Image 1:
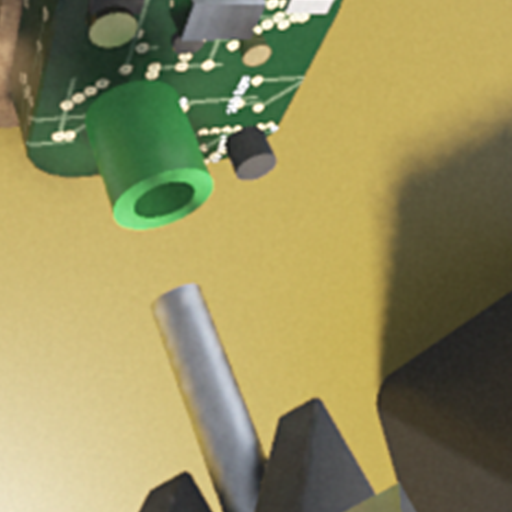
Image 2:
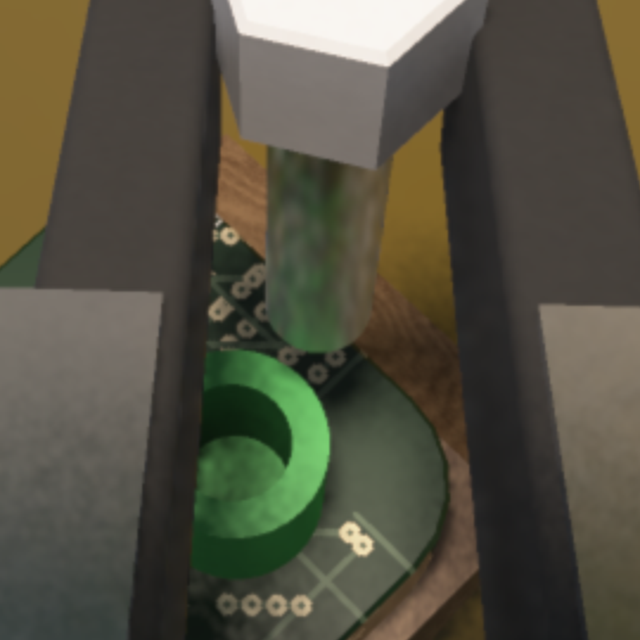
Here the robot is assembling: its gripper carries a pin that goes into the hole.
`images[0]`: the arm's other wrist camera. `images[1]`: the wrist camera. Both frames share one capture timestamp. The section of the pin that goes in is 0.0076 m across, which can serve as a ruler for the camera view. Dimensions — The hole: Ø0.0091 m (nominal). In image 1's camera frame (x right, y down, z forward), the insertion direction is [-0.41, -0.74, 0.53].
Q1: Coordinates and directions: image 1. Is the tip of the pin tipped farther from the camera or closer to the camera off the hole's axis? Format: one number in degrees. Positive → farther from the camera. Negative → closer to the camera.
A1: -4
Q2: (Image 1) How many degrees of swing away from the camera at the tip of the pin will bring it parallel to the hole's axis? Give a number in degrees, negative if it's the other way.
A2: 4
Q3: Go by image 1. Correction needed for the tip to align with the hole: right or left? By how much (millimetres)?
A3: Right, 3 mm
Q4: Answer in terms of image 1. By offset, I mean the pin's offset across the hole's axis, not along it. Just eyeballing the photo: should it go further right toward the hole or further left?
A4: It should go further right.
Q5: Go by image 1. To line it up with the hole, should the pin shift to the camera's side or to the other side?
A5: the camera's side
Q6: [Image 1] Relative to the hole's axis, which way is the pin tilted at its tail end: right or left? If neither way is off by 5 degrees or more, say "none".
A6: none
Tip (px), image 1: x=175, y=297
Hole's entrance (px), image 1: x=164, y=200
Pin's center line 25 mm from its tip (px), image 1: x=239, y=470
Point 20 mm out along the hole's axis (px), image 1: x=210, y=326
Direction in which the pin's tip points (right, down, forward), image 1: [-0.43, -0.77, 0.47]
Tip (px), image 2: x=318, y=303
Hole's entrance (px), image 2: x=232, y=442
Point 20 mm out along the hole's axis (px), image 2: x=227, y=365
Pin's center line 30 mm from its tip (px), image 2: x=333, y=99
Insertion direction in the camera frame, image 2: [0.08, 0.38, 0.92]
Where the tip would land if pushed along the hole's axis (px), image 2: x=315, y=346
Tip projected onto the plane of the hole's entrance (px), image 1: x=154, y=236
